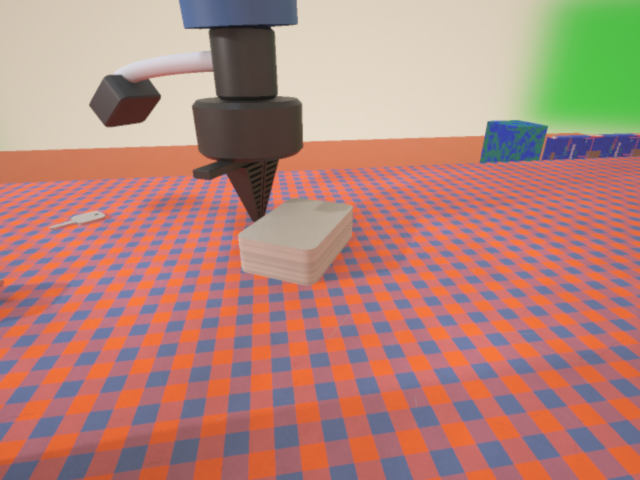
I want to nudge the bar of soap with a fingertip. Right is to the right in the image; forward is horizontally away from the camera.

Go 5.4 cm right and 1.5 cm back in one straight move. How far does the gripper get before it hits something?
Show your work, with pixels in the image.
Path of the gripper's tip: (258, 220) to (321, 227)
Height above the table: 0.7 cm to 0.7 cm
After 1.9 cm, a finger hits the bar of soap at (281, 204).
Answer: About 1.9 cm
